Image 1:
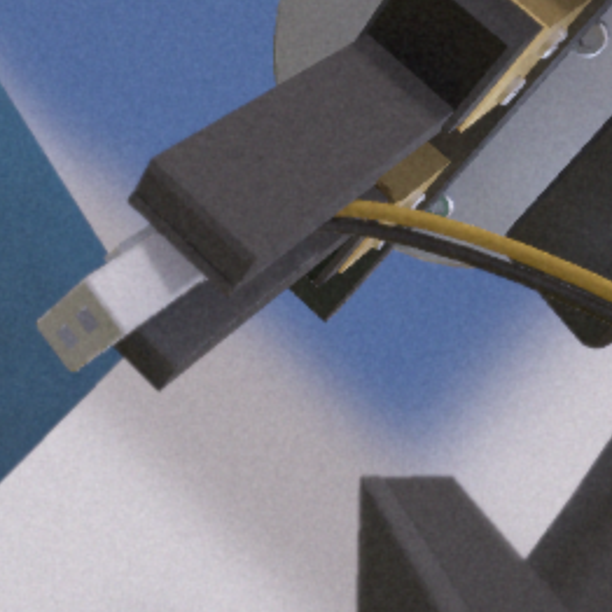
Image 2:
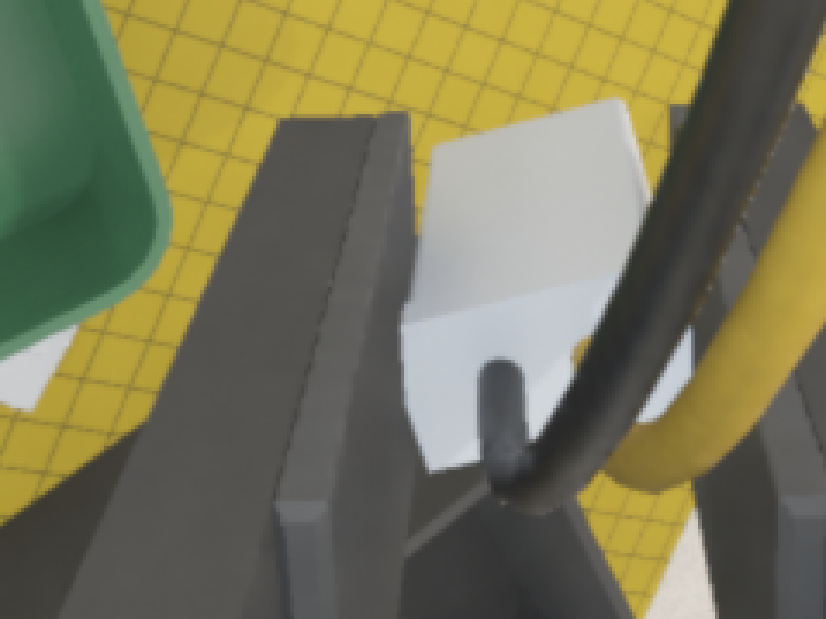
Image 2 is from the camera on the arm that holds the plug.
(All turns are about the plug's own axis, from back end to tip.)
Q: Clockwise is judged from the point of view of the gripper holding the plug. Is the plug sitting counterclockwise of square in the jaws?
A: yes
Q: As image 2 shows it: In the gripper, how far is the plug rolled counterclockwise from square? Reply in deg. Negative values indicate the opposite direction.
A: 14
